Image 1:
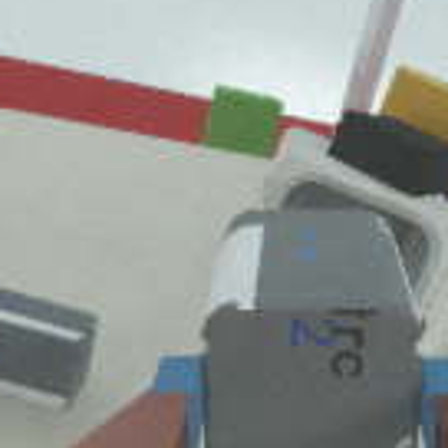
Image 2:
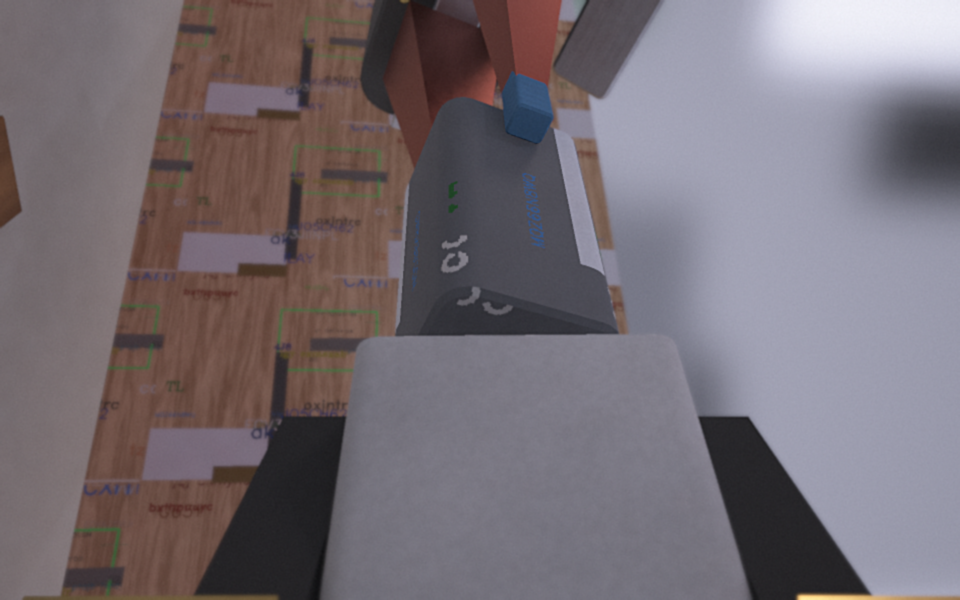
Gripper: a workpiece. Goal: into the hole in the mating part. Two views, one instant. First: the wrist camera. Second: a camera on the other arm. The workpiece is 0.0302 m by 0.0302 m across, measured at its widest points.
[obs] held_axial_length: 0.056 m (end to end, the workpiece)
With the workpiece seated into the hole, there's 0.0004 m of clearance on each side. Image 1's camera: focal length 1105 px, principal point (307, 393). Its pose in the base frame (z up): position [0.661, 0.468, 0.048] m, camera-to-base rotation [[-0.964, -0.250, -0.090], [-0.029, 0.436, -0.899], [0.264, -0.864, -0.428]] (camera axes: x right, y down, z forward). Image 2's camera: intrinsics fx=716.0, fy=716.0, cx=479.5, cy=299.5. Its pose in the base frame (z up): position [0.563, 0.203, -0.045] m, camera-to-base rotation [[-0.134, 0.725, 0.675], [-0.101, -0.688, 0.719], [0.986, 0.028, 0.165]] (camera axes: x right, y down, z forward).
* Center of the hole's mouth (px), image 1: (337, 276)
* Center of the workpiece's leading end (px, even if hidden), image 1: (308, 288)
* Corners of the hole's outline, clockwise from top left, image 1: (294, 173), (441, 235), (376, 372), (235, 316)
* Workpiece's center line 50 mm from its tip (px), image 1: (311, 391)
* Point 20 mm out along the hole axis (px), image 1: (339, 305)
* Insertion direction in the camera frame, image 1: [0.01, -0.36, 0.93]
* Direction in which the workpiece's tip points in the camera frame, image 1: [-0.01, -0.38, 0.92]
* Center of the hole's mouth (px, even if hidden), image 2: (511, 431)
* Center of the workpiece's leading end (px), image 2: (502, 373)
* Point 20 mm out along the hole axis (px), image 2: (504, 327)
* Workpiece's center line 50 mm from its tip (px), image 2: (489, 188)
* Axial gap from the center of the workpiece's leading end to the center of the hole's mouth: 15.6 mm
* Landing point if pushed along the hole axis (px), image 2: (507, 456)
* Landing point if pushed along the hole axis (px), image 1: (309, 267)

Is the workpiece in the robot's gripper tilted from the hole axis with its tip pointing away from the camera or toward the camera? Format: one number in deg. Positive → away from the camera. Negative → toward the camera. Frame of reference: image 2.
1

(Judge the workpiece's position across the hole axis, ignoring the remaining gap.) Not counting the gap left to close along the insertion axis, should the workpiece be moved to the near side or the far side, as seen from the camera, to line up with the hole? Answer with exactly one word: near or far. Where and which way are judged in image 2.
near

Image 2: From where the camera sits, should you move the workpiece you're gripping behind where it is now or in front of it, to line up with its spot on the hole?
In front

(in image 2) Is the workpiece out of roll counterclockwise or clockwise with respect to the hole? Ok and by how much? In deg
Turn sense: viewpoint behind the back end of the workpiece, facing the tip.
Counterclockwise, 22 degrees

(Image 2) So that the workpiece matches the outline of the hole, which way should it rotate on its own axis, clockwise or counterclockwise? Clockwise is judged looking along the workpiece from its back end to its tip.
Clockwise

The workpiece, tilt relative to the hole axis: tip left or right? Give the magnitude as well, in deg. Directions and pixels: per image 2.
Right, 1 degree

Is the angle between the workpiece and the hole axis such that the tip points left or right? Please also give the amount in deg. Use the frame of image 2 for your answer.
Right, 1 degree

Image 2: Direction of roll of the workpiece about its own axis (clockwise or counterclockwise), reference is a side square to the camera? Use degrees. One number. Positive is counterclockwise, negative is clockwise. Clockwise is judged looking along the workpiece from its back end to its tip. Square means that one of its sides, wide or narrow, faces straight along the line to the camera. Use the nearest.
27

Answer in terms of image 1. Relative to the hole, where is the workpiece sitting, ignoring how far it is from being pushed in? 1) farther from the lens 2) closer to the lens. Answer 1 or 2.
2

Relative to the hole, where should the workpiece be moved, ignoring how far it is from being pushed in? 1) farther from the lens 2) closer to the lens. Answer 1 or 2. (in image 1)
1

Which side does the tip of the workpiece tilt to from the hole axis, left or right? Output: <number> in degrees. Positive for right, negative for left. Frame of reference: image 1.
-1

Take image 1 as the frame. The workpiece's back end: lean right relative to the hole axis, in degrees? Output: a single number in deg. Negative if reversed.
1
